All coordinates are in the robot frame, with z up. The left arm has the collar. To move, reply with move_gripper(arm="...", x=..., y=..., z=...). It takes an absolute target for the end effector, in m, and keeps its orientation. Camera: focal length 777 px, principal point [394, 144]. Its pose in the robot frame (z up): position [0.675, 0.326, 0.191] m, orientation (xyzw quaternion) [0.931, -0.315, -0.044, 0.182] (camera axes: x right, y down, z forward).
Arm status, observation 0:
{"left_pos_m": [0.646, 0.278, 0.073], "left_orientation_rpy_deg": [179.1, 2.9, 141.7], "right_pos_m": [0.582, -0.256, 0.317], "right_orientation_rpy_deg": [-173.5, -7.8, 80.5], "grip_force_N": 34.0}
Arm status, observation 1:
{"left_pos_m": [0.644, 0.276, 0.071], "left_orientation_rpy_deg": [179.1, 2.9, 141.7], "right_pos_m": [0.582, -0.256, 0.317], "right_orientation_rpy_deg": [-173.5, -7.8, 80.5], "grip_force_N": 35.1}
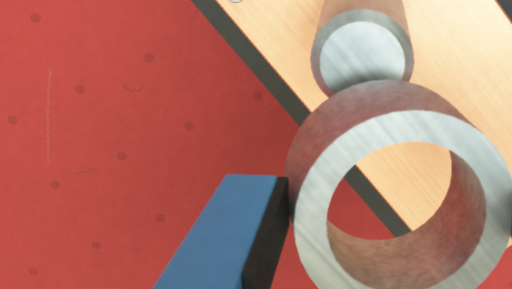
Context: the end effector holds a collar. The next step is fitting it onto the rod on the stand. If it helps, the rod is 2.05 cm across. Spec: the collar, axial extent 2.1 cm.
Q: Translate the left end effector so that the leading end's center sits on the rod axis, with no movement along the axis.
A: move_gripper(arm="left", x=0.652, y=0.293, z=0.071)
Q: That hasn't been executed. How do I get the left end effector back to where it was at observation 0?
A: move_gripper(arm="left", x=0.646, y=0.278, z=0.073)
